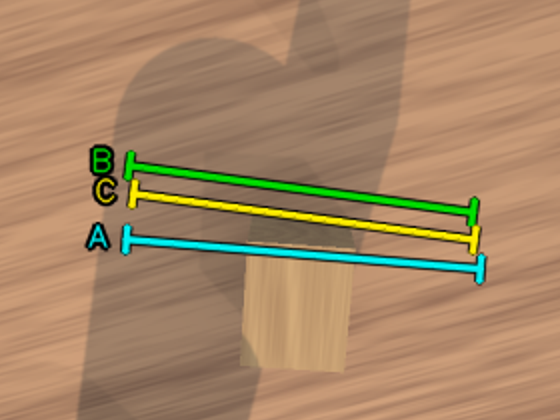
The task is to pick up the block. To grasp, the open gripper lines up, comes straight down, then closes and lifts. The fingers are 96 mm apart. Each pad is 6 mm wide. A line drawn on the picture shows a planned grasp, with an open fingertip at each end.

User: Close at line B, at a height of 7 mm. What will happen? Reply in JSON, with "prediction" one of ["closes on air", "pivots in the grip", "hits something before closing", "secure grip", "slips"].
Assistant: {"prediction": "closes on air"}
